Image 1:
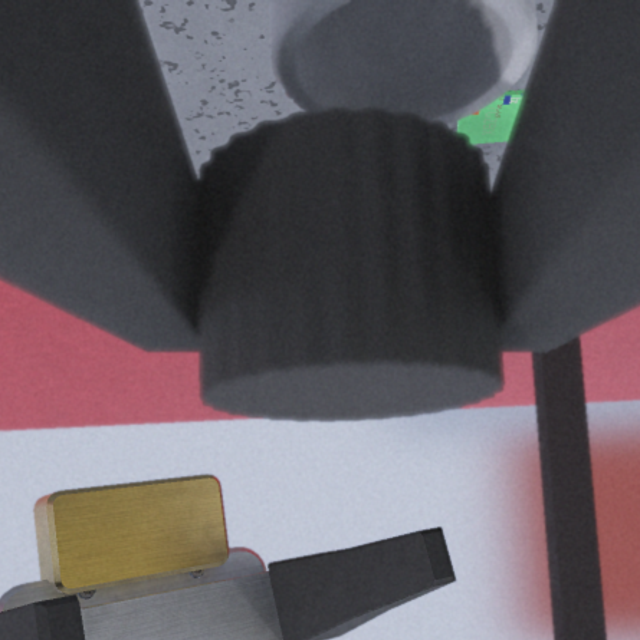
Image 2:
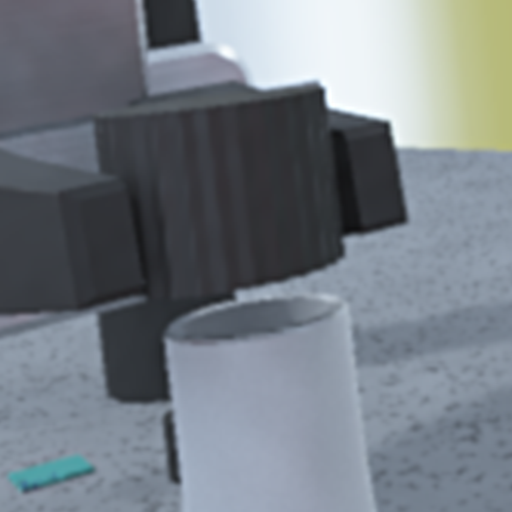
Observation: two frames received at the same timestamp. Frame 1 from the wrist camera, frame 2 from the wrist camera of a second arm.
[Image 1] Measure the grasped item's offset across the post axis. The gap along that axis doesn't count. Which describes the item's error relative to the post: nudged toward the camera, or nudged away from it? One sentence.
It's nudged away from the camera.
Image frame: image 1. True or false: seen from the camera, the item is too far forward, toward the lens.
False
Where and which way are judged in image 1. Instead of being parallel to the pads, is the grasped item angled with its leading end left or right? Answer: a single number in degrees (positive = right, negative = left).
-2
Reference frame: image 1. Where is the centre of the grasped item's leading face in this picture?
[343, 189]
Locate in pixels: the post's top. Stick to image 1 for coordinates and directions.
[403, 65]
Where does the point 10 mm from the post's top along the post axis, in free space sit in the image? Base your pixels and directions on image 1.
[408, 169]
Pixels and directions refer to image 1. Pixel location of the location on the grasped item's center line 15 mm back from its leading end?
[349, 336]
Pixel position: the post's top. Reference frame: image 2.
[256, 315]
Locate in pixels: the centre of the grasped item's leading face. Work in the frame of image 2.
[230, 270]
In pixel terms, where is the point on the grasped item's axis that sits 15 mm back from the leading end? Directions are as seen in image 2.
[216, 148]
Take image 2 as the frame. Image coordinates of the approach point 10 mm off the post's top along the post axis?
[247, 238]
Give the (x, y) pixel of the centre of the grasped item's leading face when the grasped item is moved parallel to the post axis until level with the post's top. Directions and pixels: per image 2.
[238, 334]
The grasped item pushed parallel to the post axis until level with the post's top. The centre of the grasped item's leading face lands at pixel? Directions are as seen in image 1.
[340, 114]
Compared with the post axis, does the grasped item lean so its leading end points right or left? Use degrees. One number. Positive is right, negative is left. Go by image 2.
0
